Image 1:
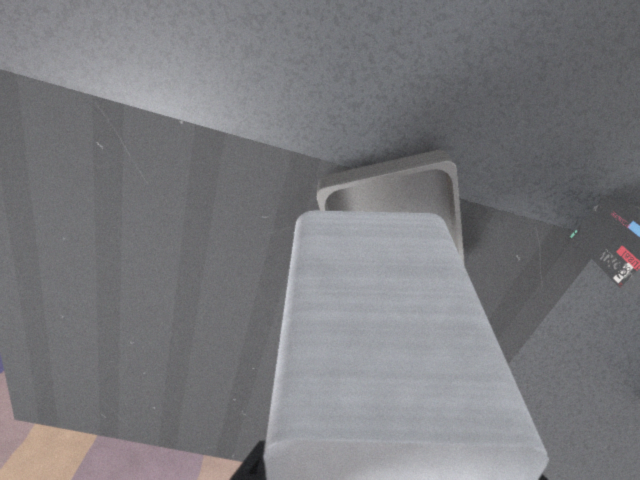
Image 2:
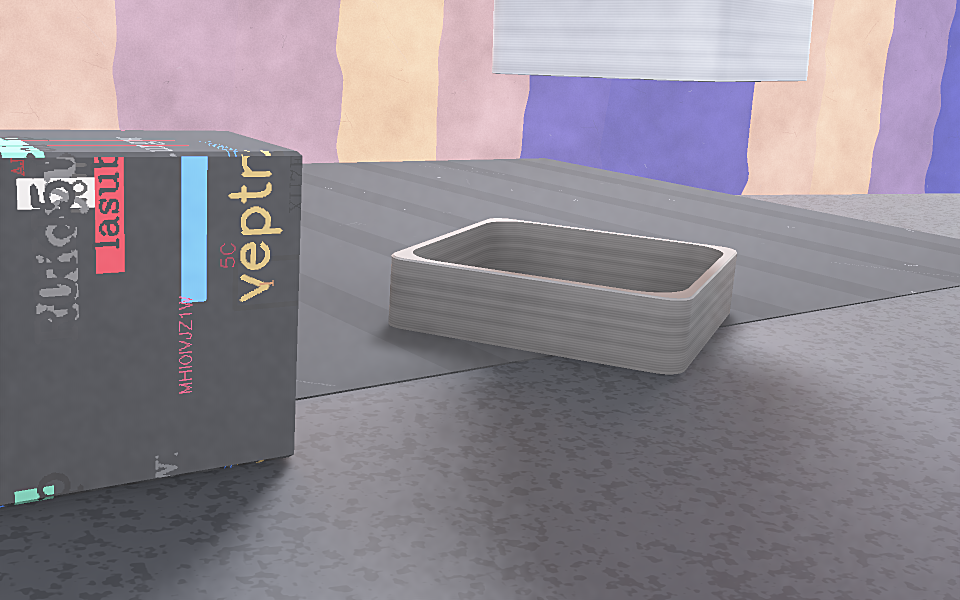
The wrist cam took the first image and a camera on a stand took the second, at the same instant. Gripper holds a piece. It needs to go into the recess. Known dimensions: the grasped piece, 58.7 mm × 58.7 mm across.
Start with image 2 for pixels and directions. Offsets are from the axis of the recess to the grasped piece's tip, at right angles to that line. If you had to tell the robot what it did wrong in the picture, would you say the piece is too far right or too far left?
I'd say it's too far right.
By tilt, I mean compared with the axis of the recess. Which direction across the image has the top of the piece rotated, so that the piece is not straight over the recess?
Left
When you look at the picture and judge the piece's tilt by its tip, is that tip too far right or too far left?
The tip is too far right.
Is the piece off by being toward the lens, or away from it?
Away from the lens, 12.4 mm.
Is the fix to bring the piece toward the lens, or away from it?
Toward the lens, 12.4 mm.
